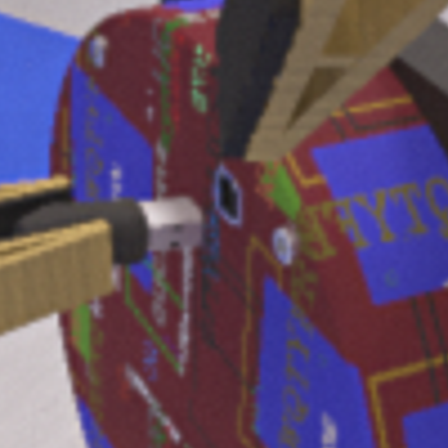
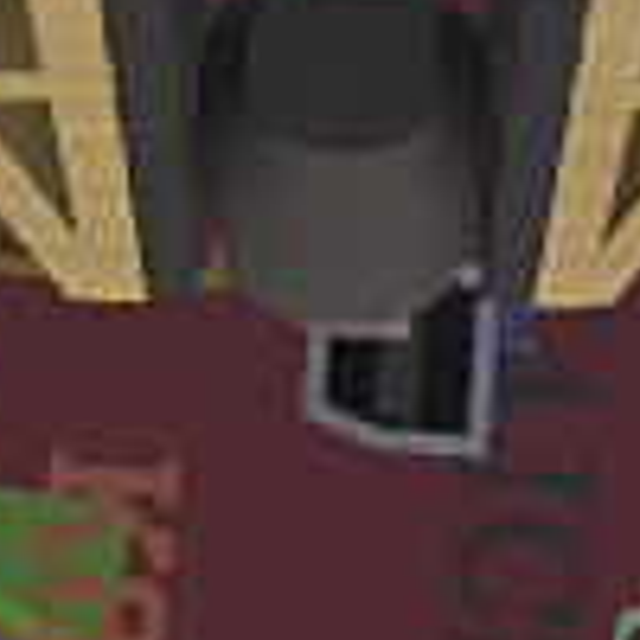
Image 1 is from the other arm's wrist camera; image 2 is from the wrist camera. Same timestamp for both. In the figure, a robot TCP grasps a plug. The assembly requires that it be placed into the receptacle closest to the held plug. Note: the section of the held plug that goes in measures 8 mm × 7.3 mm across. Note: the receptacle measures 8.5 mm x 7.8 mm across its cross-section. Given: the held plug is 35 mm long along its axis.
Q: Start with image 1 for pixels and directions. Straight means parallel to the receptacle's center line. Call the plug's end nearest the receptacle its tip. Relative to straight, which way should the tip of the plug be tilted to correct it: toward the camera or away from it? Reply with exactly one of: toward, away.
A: toward

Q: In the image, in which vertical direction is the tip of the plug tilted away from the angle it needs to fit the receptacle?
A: Down

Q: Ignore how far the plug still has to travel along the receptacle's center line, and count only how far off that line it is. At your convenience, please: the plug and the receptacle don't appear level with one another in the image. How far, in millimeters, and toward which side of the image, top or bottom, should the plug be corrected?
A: Toward the top, 3.6 mm

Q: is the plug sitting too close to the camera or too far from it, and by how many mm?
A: too close to the camera, 1.6 mm
